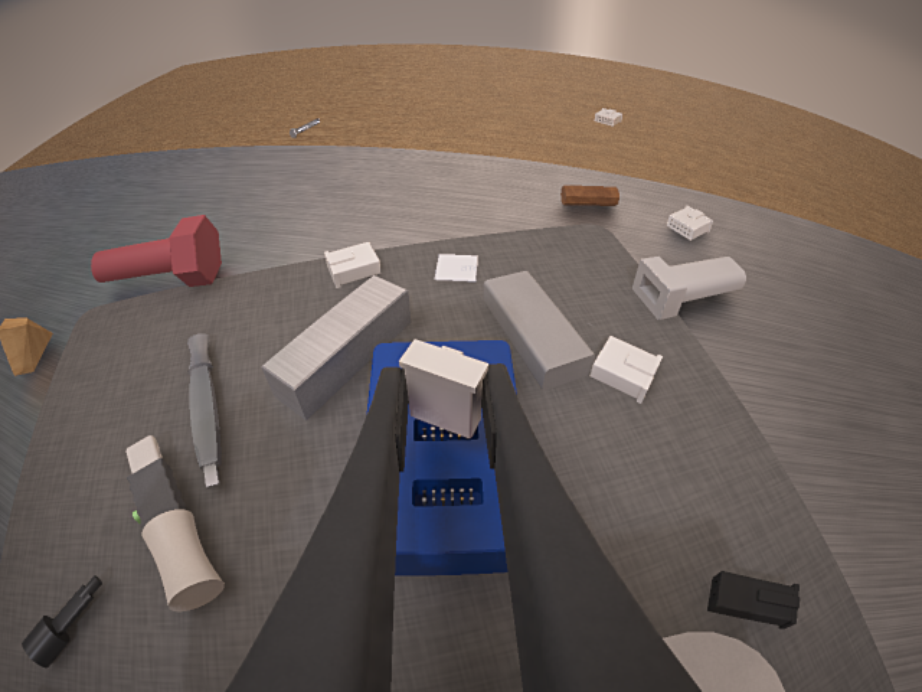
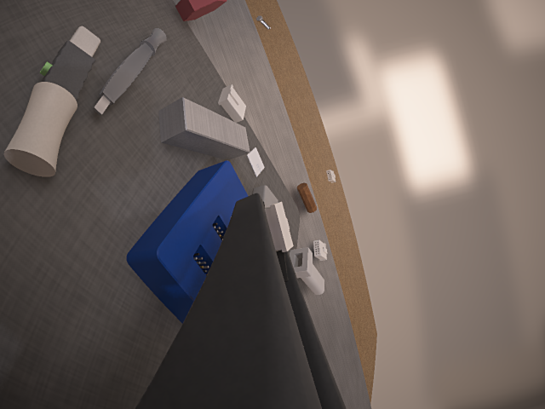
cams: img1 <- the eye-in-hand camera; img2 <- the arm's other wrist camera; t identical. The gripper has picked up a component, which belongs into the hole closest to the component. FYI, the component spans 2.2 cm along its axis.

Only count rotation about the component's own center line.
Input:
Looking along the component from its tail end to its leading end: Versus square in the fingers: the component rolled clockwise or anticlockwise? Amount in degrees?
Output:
27° clockwise
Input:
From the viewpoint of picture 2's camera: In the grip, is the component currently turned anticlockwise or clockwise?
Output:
Clockwise
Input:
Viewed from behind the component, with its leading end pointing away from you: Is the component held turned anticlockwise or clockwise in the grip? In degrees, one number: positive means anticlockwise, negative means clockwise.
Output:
-27
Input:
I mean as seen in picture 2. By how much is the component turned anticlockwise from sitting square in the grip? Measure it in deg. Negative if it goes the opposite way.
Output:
-27
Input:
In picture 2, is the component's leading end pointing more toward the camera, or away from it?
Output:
Away
